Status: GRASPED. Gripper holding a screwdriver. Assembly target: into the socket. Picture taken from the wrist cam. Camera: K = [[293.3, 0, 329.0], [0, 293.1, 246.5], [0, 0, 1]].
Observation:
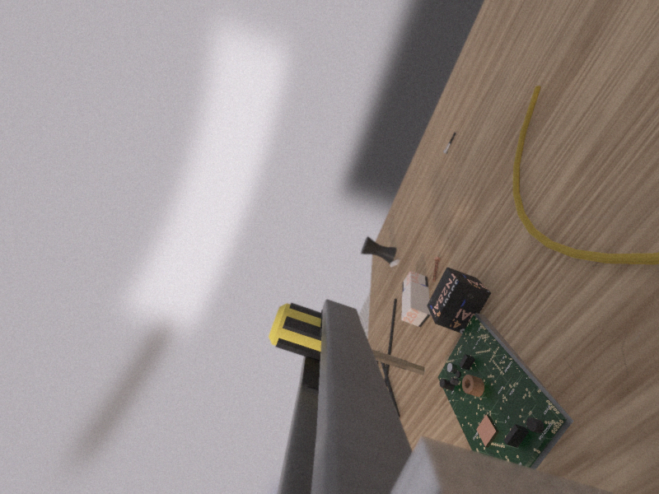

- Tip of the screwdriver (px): (423, 370)
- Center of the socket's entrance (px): (467, 383)
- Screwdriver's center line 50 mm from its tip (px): (336, 342)
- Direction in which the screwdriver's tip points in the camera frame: [0.94, 0.34, 0.07]
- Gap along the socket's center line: 28 mm
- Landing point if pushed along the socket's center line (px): (469, 385)
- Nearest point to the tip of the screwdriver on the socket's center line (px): (420, 368)
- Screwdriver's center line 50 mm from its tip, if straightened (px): (335, 343)
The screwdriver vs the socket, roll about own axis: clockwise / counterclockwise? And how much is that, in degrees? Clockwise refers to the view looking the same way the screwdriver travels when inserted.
Can't tell exactly from this view: somewhere between 9.0 deg clockwise and 33.0 deg counterclockwise. I'd look again from closer, or from another side.
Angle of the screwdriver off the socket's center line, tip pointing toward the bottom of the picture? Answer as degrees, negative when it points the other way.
0.7
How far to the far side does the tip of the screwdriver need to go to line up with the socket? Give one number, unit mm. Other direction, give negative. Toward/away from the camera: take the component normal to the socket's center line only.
3
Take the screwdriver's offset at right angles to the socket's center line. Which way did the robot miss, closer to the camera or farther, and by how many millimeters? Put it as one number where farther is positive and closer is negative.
-3 mm
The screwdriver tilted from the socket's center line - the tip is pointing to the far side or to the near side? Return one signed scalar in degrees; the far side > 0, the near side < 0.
-0.3
